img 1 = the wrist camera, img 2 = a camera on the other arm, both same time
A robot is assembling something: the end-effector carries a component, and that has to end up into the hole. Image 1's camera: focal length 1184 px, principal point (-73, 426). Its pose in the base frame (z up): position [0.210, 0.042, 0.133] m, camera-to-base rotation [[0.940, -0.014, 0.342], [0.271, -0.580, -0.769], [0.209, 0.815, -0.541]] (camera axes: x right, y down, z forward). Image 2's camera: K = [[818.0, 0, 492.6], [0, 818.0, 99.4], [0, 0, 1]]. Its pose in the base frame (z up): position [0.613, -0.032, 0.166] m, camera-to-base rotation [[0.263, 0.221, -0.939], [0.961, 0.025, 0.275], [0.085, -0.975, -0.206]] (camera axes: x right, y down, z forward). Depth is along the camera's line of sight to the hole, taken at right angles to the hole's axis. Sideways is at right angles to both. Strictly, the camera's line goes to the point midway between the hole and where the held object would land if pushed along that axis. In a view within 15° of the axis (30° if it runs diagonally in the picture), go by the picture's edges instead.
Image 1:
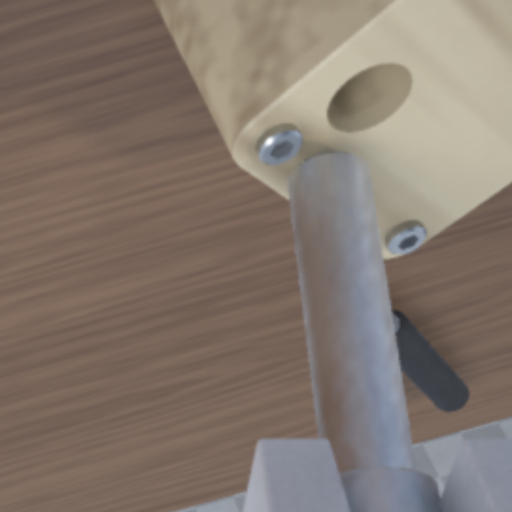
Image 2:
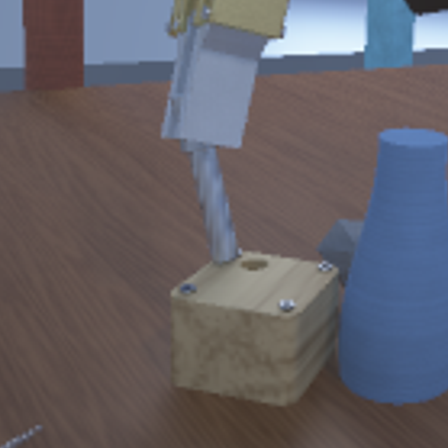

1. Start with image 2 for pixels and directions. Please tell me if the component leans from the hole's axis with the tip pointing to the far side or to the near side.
near side
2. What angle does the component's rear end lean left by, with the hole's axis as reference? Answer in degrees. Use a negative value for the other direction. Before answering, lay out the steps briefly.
Tip at (226, 262)
30 mm back along its center line: (209, 184)
If it were straight, that would be at (228, 186)
The difference has a component of 19.1 px left
At about 2.84 px/mm, that's 19.1 / 2.84 = 6.7 mm
Its rear end leans asin(6.7 / 30) = 13° that way, so its tip points right
=> +13
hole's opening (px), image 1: (369, 98)
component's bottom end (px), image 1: (326, 167)
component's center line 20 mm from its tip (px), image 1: (345, 304)
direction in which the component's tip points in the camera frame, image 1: [0.02, -0.92, 0.40]
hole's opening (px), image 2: (254, 264)
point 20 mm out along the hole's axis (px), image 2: (256, 214)
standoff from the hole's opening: 1.1 mm
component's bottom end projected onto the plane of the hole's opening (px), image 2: (226, 264)
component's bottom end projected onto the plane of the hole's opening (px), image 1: (323, 160)
